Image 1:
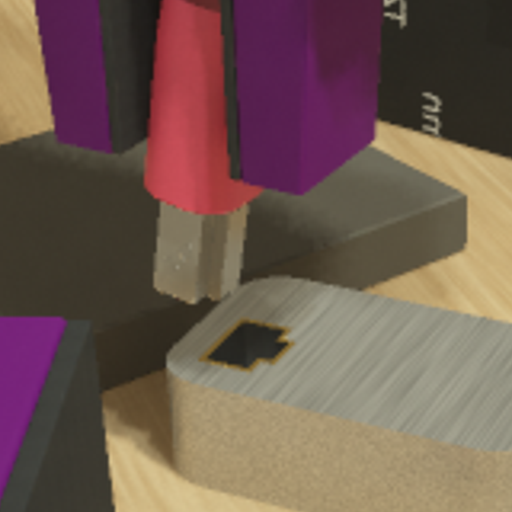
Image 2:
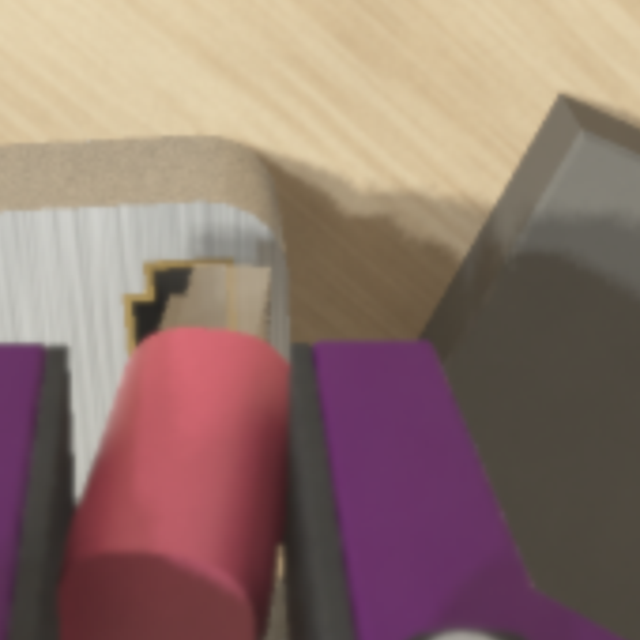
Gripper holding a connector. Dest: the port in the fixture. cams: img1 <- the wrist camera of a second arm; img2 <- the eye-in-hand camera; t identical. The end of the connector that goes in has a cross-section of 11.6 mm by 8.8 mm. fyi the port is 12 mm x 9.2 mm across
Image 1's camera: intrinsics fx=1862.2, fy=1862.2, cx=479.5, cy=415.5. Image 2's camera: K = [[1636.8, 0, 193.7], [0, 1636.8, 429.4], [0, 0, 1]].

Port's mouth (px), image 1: (245, 344)
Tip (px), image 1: (195, 281)
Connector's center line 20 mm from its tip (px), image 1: (208, 154)
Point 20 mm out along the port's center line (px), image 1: (238, 221)
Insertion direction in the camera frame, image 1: [-0.02, 0.84, 0.54]
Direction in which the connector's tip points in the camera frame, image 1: [-0.17, 0.82, 0.54]
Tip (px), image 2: (233, 321)
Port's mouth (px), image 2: (192, 323)
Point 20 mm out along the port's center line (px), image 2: (193, 427)
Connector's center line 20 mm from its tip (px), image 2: (202, 448)
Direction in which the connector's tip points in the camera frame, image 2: [0.14, -0.55, 0.82]
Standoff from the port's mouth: 12.8 mm
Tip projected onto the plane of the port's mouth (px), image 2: (229, 261)
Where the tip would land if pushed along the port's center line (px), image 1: (201, 359)
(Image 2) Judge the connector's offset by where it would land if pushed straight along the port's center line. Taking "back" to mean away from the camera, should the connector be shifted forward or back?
back
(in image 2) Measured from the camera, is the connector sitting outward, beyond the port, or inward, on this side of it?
Inward
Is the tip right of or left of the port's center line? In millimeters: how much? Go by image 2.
3.8 mm right
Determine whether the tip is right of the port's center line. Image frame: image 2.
Yes
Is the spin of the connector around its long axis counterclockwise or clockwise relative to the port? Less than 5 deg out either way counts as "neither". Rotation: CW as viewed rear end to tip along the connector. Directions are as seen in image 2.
neither
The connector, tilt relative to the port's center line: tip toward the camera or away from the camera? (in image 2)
Toward
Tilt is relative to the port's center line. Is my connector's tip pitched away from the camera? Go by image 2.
No.
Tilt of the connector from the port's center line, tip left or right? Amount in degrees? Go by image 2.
8.7 deg right
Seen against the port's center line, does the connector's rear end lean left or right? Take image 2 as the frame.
Left
